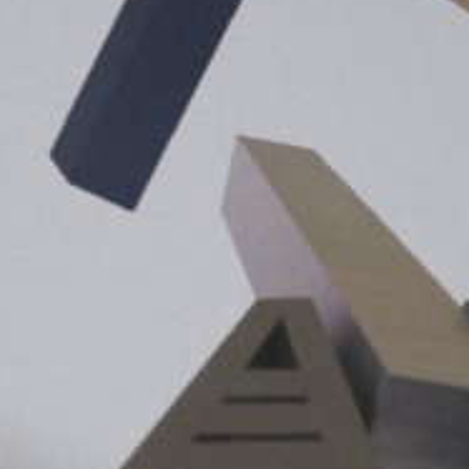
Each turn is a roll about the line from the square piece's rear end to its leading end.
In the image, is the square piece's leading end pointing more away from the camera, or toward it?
Away

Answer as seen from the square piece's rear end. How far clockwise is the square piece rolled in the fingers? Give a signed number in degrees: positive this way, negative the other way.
10

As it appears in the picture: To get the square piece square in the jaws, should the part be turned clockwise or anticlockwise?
Anticlockwise
